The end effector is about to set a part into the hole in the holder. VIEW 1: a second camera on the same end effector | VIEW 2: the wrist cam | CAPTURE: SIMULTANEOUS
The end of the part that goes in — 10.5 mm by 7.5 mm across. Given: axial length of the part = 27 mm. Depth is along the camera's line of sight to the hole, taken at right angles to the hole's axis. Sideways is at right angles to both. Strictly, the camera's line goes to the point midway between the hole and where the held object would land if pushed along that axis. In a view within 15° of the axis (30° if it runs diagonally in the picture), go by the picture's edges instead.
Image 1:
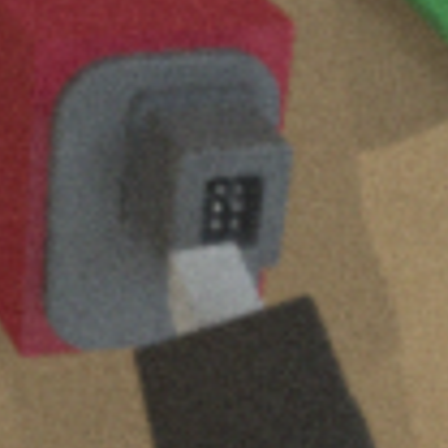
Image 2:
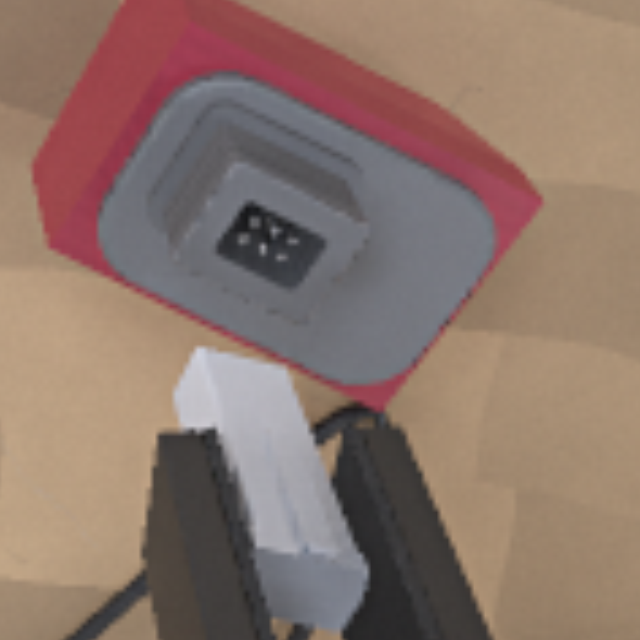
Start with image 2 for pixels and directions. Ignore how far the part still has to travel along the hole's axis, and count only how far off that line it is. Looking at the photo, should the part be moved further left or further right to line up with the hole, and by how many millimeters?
Further right, 8.3 mm
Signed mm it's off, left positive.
8.3 mm
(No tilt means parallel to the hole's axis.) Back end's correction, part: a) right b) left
b
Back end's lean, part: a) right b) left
a
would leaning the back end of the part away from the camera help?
no
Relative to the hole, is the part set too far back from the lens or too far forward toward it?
Too far back from the lens, 5.9 mm.
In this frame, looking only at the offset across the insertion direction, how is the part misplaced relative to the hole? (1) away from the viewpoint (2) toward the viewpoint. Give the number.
1
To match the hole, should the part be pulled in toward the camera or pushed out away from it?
Pulled in
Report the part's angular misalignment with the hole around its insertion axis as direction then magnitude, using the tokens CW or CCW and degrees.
CCW 9
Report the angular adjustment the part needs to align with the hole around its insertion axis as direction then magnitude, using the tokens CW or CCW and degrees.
CW 9
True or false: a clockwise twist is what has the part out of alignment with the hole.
False
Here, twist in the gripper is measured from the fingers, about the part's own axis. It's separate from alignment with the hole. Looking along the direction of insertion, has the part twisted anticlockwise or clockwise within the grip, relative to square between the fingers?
clockwise
